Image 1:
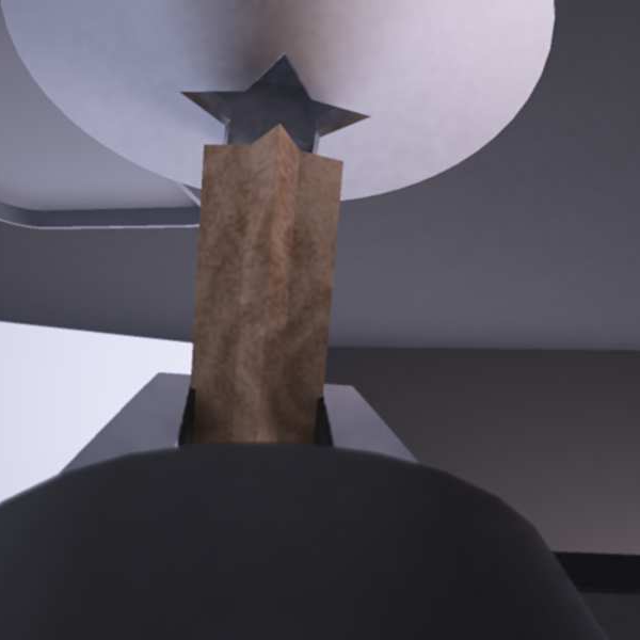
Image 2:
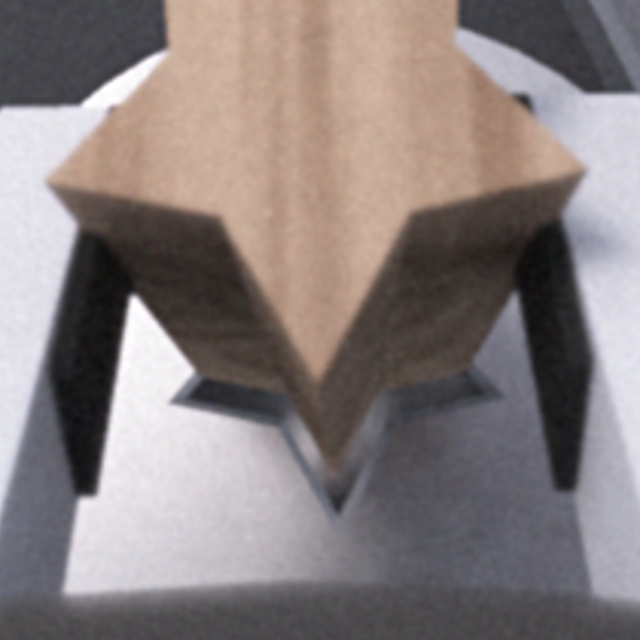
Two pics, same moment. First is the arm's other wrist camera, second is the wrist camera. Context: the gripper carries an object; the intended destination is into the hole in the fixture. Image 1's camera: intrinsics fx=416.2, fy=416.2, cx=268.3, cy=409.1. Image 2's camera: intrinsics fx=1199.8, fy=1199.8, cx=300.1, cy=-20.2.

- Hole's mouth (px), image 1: [274, 122]
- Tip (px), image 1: [272, 163]
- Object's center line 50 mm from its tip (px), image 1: [255, 401]
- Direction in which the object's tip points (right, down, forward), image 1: [0.07, -0.99, -0.10]
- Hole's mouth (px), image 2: [334, 343]
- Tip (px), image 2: [331, 328]
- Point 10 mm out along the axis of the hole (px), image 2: [333, 328]
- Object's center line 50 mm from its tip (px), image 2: [320, 198]
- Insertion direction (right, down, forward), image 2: [0.04, 0.44, 0.90]
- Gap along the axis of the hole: 8.0 mm
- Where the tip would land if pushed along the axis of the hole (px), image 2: [332, 340]
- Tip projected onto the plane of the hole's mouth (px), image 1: [275, 123]

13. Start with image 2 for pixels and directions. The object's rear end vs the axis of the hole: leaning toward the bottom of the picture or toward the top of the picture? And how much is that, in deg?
Up, 0.1°

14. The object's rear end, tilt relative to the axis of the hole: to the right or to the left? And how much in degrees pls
0.0°
